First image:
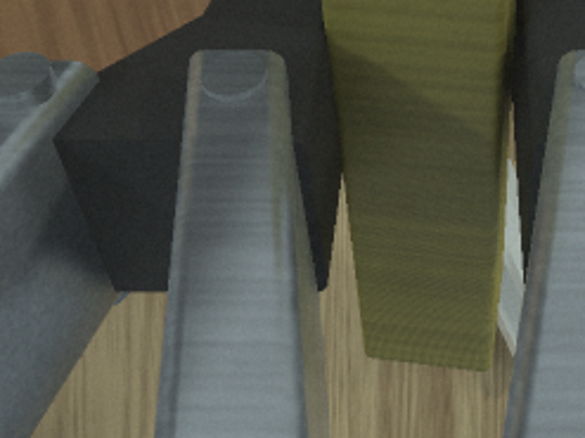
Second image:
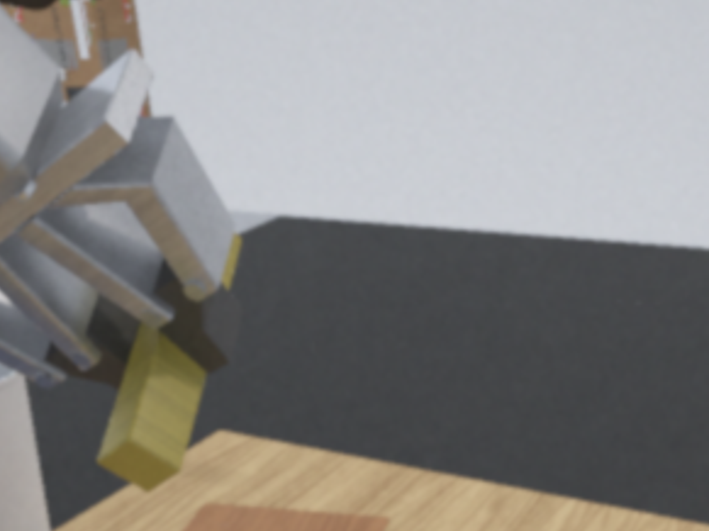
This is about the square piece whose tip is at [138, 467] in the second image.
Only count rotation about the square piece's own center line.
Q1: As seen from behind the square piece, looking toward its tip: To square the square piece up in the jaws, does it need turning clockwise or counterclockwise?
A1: counterclockwise

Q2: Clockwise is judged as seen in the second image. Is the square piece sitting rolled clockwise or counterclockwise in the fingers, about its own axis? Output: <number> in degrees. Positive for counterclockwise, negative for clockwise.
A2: 8

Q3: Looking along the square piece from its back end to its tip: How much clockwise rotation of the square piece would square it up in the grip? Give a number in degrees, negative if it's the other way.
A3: -8
